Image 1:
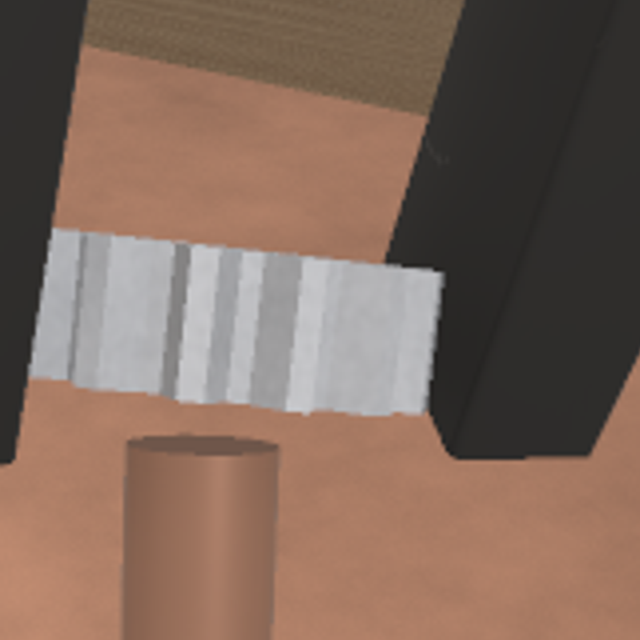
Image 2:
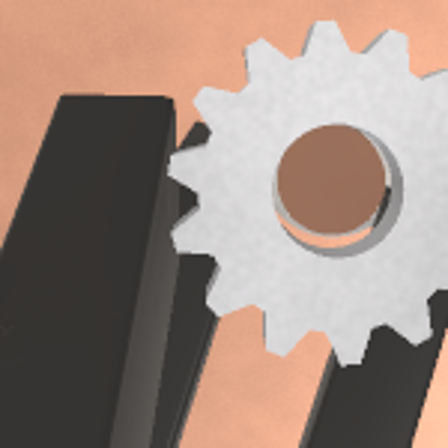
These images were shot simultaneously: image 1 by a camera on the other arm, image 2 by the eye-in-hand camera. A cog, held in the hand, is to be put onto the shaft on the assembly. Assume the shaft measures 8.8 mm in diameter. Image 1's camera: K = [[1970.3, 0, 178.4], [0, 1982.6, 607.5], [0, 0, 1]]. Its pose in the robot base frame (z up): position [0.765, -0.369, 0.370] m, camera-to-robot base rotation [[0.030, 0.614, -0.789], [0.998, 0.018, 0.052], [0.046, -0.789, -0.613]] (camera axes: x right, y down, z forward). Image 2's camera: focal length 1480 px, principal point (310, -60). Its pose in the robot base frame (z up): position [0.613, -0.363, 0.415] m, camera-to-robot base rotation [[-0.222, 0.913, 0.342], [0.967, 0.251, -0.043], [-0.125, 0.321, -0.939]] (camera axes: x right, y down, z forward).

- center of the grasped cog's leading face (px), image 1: (203, 385)
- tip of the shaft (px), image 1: (202, 444)
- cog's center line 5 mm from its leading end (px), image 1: (213, 294)
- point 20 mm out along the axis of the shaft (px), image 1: (213, 77)
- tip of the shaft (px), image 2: (331, 179)
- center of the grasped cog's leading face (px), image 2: (329, 184)
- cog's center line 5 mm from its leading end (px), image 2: (335, 188)
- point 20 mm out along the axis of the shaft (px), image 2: (330, 195)
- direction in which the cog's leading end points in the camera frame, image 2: [-0.07, 0.11, 0.99]
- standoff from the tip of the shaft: 3.4 mm
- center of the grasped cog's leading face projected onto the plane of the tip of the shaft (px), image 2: (330, 182)
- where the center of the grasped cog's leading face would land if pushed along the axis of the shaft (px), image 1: (202, 445)

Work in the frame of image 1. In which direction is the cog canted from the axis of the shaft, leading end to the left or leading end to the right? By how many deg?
left, 5°

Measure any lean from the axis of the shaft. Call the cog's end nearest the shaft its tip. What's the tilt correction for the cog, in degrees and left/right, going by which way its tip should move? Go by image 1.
5° right

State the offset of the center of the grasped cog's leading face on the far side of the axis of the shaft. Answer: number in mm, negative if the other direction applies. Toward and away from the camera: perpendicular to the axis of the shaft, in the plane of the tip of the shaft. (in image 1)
-0.2

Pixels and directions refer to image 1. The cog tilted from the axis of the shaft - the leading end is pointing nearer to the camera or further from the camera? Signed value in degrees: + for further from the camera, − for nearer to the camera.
-1

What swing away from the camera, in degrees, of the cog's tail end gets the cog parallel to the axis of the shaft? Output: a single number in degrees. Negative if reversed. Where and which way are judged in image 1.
-1
